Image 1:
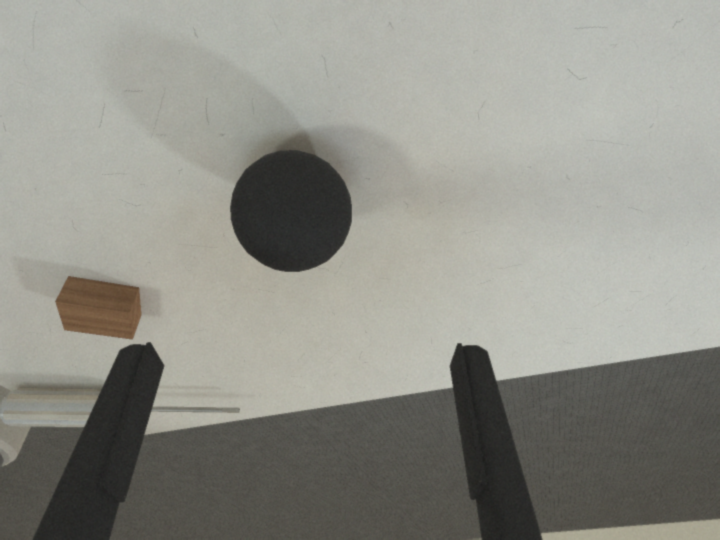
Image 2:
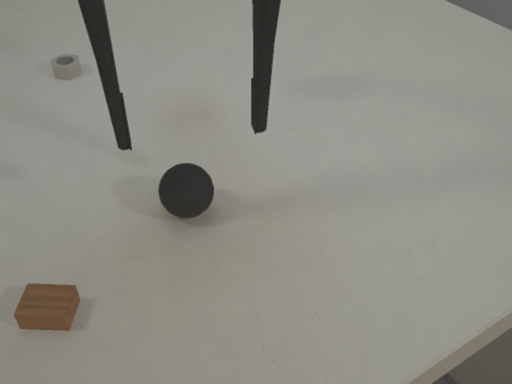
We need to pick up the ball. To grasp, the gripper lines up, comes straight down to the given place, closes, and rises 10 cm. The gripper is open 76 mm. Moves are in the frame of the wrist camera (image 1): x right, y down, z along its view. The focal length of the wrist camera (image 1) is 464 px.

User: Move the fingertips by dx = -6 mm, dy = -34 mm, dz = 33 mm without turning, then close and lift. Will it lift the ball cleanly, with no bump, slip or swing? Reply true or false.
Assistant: true
